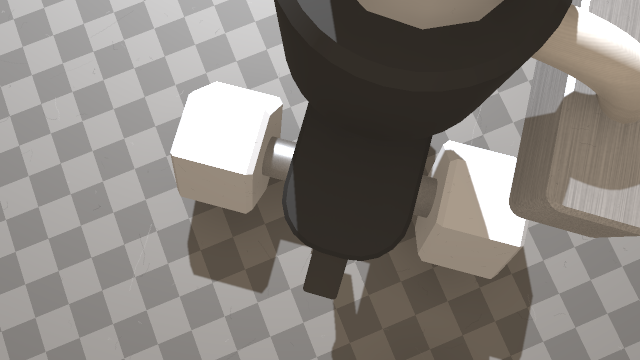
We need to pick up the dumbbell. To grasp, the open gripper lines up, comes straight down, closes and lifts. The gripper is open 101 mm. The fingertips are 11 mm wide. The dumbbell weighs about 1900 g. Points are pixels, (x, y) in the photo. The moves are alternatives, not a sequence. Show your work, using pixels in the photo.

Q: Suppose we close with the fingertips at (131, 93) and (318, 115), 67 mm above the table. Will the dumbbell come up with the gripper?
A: Way in: clear.
Between the pads: nothing. They close 3 mm short of it.
Answer: No

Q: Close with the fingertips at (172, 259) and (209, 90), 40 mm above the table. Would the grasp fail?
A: Way in: a finger hits the dumbbell at (206, 85).
Answer: Yes.
